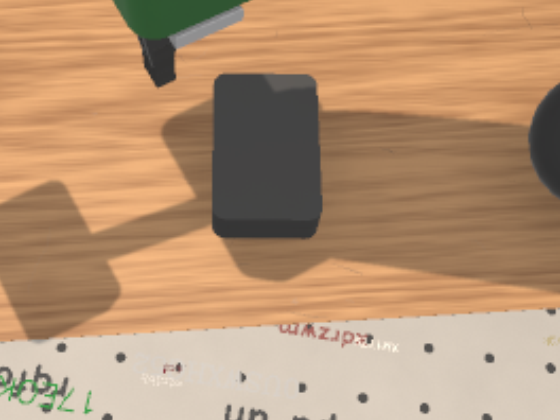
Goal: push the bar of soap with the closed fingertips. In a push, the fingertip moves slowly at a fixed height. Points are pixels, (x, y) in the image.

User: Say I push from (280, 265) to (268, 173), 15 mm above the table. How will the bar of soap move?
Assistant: It slides along with almost no turn.
